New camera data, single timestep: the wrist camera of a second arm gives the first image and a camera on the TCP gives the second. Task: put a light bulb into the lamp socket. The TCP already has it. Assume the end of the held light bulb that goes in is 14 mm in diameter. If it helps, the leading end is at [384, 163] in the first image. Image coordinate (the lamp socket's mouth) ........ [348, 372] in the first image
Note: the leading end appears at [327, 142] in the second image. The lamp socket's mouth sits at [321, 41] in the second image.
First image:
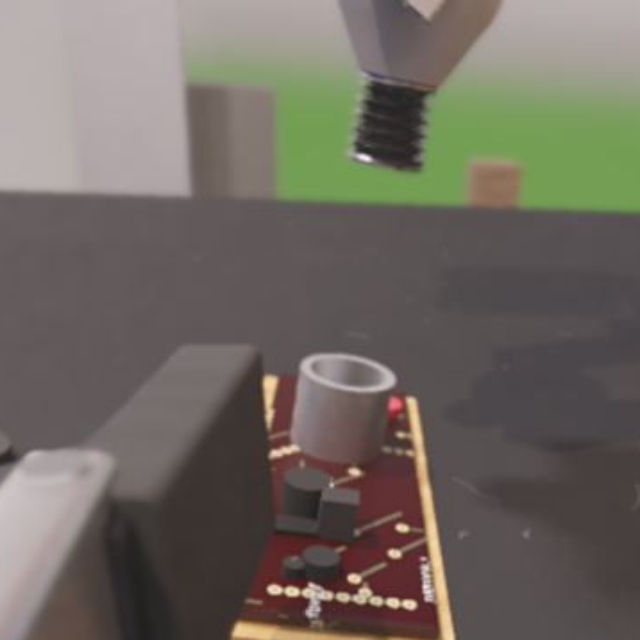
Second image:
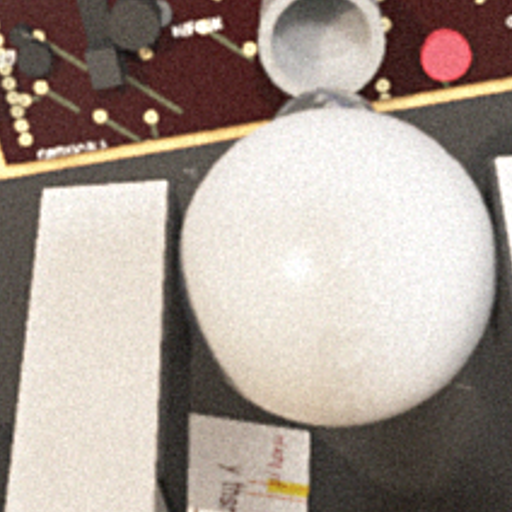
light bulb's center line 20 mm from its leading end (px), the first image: [406, 38]
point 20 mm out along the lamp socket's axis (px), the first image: [366, 270]
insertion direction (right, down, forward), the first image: [-0.21, 0.89, 0.40]
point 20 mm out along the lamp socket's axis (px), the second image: [324, 87]
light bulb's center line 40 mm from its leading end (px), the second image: [338, 313]
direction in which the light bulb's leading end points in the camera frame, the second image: [0.04, -0.44, 0.90]
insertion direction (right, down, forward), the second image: [0.04, -0.44, 0.90]
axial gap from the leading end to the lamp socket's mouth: 39 mm
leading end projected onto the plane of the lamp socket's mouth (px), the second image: [321, 42]
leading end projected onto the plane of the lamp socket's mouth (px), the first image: [348, 372]
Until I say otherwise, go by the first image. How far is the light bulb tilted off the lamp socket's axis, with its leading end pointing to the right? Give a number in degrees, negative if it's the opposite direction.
0
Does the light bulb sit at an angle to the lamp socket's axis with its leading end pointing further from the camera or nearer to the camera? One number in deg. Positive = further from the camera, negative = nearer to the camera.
0
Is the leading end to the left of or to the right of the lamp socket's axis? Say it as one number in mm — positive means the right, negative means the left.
0
